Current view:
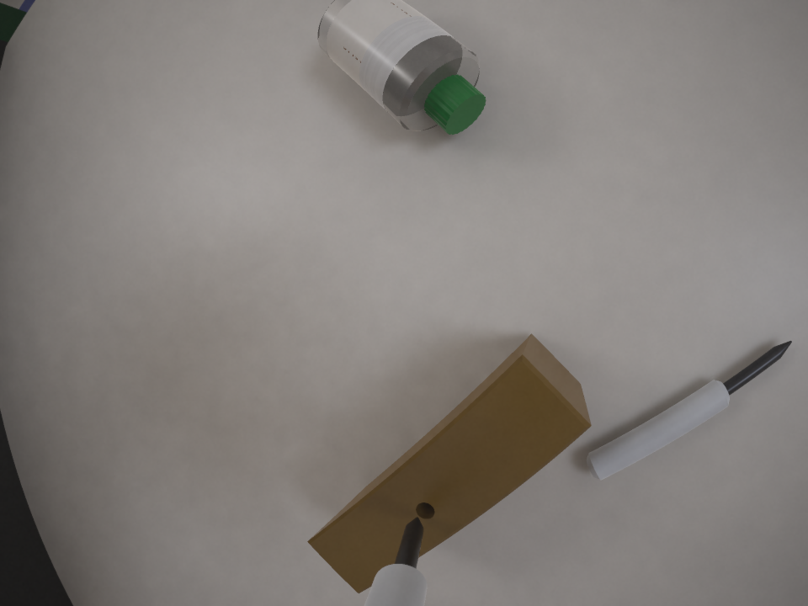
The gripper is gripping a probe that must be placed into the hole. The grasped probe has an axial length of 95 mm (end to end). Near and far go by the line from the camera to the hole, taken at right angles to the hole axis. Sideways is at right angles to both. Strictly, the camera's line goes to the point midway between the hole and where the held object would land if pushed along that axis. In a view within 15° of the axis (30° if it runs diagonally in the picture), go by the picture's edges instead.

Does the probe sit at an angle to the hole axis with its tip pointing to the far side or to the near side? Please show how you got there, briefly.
If it were straight, the probe would be seen about 36° from end-on
It's seen about 26° from end-on
Its rear end leans 36 - 26 = 10° to the near side, so its tip points to the far side
=> Far side
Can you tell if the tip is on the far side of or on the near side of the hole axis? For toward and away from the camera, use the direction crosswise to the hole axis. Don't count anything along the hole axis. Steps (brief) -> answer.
Tip at [417, 518], hole at [425, 510]
Gap along the axis ≈ 1.4 mm
Pushed straight in, it lands at [418, 516]
Its miss has a component of 7.8 px to the far side
Scale that way ≈ 2.64 px/mm
Offset = 7.8 / 2.64 = 3.0 mm
=> Far side
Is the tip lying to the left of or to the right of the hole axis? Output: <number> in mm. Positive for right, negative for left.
-0.8
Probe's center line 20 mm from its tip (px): [409, 549]
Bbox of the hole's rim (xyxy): [416, 502, 434, 519]
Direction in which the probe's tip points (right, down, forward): [0.13, 0.06, 0.99]
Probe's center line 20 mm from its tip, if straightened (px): [393, 553]
